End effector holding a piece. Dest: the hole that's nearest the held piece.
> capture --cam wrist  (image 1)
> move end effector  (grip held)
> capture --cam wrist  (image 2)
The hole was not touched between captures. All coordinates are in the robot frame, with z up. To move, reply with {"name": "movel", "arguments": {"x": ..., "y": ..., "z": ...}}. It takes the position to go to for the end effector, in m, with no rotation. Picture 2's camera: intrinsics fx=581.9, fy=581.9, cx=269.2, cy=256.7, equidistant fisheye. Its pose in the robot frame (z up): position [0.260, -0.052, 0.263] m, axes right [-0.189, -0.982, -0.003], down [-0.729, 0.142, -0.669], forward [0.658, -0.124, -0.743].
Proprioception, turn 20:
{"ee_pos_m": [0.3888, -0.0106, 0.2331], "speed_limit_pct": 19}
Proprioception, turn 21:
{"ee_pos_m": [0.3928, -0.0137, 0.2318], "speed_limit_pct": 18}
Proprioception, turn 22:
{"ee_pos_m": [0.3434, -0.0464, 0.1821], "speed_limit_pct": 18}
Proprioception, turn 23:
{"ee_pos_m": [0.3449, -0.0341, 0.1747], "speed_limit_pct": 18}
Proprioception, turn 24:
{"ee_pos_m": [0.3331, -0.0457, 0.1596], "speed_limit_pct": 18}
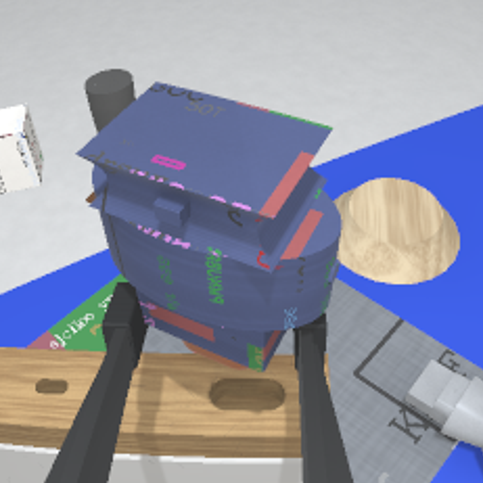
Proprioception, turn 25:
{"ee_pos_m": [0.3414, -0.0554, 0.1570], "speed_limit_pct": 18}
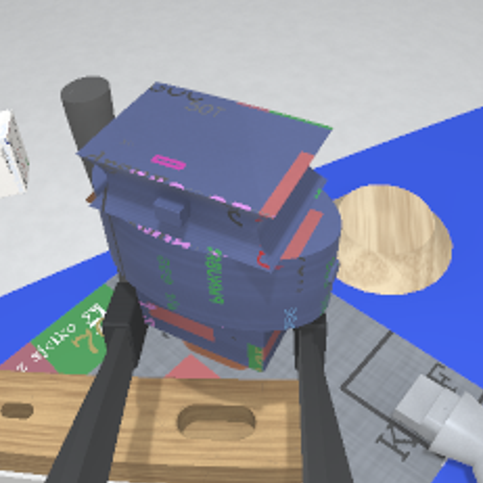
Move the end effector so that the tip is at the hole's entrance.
{"name": "movel", "arguments": {"x": 0.3320, "y": -0.0510, "z": 0.1354}}
